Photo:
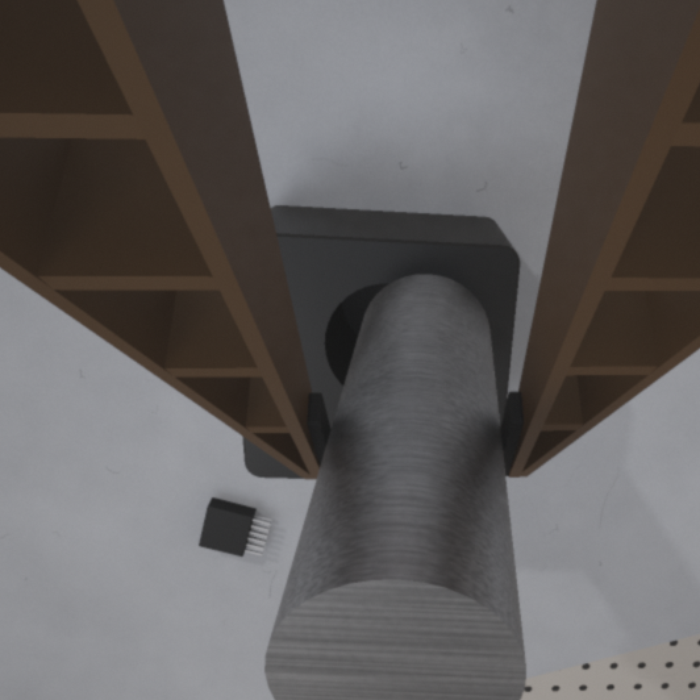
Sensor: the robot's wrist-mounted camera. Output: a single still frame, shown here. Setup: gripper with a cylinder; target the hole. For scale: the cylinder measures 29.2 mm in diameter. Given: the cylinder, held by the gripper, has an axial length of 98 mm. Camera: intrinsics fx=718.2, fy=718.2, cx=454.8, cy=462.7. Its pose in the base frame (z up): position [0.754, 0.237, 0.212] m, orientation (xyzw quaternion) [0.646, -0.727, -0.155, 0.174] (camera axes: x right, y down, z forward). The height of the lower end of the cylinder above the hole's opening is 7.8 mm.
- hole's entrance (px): (388,346)
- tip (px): (425,337)
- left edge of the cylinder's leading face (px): (361,333)
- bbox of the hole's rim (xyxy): [325, 283, 450, 404]
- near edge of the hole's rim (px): (388,283)
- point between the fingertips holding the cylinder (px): (416,464)
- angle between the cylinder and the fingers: 56.4 degrees
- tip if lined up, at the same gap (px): (387,356)
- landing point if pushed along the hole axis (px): (425,327)
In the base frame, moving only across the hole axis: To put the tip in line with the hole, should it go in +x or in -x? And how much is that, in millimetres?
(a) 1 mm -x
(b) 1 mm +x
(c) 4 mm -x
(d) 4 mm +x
c
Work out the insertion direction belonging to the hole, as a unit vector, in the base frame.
[0.00, 0.00, -1.00]
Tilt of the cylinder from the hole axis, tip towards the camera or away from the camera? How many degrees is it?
towards, 5.9 degrees
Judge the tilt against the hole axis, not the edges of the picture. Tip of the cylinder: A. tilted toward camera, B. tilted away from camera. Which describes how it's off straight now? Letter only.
A
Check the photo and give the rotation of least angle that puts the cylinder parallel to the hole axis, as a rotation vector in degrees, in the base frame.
[4, 5, 0]
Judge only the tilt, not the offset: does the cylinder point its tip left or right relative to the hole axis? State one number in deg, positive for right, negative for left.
+2.7
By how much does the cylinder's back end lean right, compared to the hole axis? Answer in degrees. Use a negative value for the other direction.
-2.7
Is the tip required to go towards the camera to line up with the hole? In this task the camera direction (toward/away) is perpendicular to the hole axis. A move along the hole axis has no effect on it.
no
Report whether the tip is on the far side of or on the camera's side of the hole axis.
camera's side
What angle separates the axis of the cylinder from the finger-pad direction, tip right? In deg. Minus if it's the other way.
+2.9
